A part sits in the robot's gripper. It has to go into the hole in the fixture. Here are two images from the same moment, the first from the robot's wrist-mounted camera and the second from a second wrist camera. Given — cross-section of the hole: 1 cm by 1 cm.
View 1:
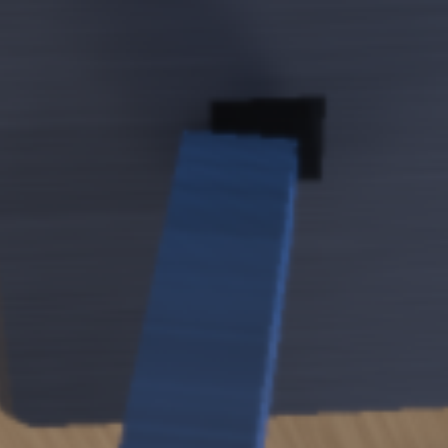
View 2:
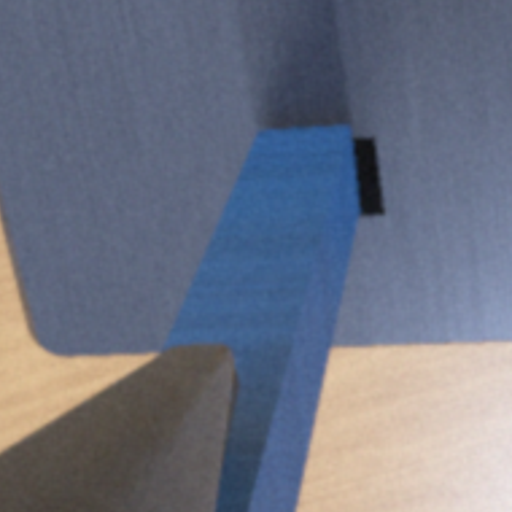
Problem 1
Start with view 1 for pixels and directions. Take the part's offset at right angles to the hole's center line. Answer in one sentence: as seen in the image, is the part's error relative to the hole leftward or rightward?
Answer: Its error is leftward.
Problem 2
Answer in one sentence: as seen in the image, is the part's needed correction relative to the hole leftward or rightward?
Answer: Its needed correction is rightward.
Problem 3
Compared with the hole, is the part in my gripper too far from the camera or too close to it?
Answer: It's too far from the camera.
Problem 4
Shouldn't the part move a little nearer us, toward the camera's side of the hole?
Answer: Yes
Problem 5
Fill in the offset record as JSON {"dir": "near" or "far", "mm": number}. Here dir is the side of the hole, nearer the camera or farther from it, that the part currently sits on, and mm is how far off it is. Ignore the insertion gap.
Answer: {"dir": "far", "mm": 1.9}
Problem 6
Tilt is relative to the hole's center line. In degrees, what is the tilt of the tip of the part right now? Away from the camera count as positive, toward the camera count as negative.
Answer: +1.7°
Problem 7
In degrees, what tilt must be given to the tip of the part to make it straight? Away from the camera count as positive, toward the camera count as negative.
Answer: -1.7°
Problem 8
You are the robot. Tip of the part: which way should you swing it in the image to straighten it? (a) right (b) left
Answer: b
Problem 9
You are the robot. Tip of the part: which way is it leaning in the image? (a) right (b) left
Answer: a
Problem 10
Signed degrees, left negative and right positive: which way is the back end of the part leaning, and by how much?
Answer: -10.7°
